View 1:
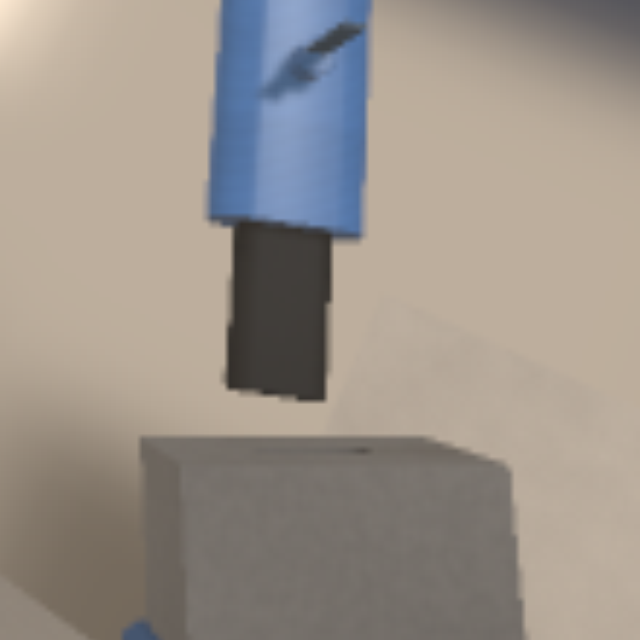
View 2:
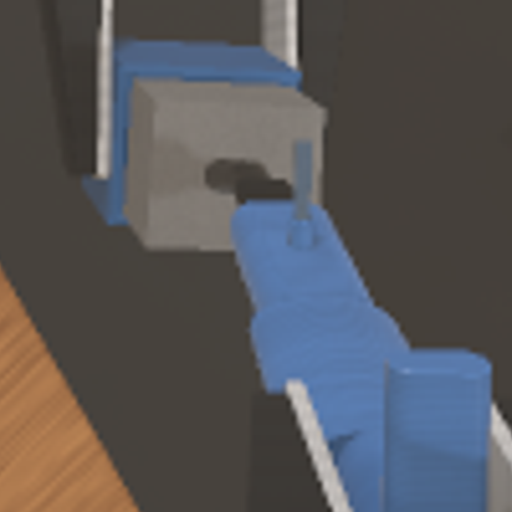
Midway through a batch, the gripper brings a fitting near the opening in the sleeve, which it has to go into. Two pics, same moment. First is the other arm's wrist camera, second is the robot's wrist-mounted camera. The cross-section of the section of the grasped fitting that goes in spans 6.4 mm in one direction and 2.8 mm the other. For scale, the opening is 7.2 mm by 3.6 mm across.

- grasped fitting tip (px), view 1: [275, 395]
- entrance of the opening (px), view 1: [311, 450]
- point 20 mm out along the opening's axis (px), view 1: [291, 126]
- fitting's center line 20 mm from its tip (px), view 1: [290, 85]
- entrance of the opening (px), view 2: [236, 177]
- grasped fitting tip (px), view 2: [263, 190]
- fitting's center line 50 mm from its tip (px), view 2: [376, 454]
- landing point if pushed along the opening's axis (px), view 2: [254, 181]
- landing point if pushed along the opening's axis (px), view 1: [278, 449]
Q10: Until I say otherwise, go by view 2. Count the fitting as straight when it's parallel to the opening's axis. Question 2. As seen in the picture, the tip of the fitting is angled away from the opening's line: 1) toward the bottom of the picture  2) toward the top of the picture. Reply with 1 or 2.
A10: 2
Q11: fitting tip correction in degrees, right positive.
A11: -8
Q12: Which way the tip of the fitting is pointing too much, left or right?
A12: It points too much to the right.
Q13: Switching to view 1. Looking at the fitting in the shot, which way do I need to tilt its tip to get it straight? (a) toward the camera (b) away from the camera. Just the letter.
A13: b
